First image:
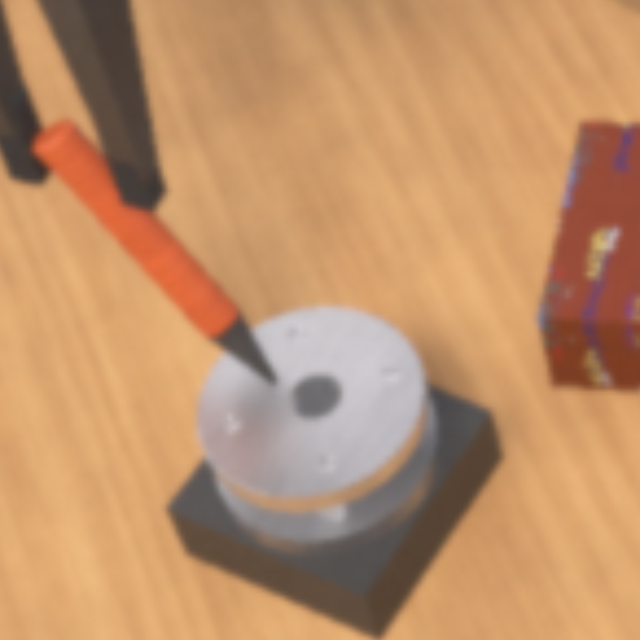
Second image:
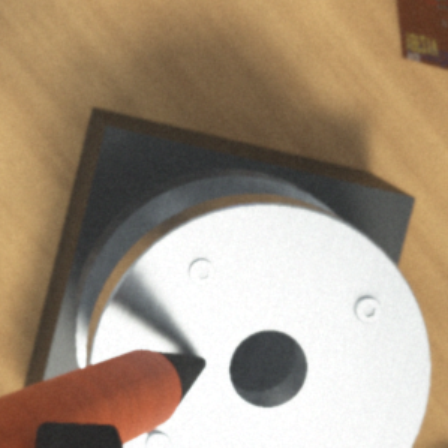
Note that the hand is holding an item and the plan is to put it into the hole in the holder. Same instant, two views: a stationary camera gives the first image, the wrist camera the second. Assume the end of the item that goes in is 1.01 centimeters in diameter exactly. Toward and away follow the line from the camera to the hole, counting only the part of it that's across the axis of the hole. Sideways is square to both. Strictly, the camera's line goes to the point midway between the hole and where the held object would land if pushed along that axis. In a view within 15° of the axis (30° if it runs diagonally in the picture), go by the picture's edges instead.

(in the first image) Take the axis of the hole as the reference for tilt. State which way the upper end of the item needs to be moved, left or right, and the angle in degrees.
Right, 19 degrees
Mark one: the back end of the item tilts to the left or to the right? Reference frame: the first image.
left
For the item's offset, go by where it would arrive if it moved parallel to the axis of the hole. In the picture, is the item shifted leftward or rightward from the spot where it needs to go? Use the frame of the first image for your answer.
It's shifted leftward.
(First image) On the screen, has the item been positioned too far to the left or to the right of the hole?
It has been positioned too far to the left.
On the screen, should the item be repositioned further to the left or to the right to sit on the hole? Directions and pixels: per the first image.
It should be repositioned further to the right.
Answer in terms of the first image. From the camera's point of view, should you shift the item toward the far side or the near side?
The near side
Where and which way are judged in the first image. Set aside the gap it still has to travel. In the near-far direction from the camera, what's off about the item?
It's too far from the camera.
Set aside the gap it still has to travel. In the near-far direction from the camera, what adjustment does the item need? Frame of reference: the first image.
Move it nearer the camera.
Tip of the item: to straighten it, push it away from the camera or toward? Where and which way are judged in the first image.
Away
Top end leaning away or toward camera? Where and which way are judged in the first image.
away
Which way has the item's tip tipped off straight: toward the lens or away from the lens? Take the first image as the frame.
Toward the lens, by 27°.
